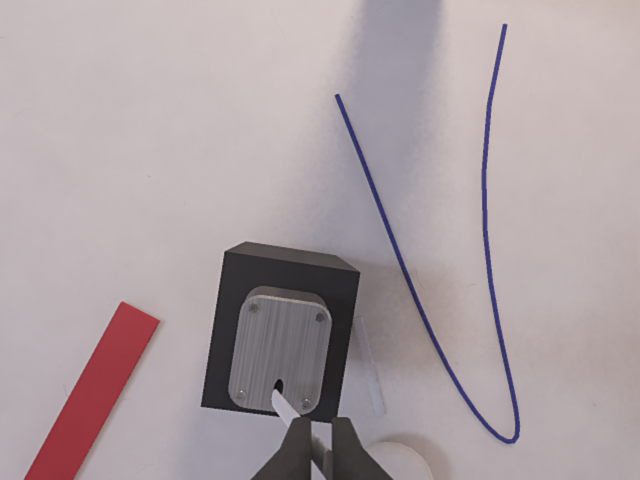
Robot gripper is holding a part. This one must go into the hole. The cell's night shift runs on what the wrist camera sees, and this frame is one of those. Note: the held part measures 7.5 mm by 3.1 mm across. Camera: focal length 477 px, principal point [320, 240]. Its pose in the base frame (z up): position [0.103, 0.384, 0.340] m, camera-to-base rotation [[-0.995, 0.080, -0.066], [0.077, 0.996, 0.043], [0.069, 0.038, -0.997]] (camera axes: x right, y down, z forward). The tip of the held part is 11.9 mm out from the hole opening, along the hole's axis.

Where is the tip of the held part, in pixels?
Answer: [275, 399]
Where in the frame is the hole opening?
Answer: [278, 389]
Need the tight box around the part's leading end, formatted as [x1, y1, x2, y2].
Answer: [271, 389, 279, 408]
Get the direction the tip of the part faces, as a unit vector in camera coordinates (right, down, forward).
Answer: [-0.27, 0.10, 0.96]
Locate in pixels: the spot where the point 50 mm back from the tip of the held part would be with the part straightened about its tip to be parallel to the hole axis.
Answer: [271, 462]
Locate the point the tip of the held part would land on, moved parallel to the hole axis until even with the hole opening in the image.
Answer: [276, 388]
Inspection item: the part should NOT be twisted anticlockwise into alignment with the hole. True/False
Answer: True
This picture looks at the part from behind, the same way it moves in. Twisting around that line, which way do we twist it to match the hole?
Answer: Clockwise.
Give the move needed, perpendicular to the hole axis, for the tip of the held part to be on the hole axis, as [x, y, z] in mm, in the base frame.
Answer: [-0.9, 0.2, 0.0]
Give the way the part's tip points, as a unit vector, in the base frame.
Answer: [0.21, 0.12, -0.97]
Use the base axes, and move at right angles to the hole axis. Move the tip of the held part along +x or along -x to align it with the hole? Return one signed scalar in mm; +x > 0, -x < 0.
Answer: -1
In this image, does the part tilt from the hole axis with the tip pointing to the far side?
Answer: yes
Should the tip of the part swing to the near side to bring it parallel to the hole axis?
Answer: yes
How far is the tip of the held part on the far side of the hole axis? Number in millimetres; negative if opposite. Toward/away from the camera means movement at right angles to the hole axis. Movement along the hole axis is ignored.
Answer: 0
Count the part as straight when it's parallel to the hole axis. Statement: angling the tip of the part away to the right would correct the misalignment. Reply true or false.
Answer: true
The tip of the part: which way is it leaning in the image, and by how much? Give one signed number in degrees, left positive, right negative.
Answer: 11.0°
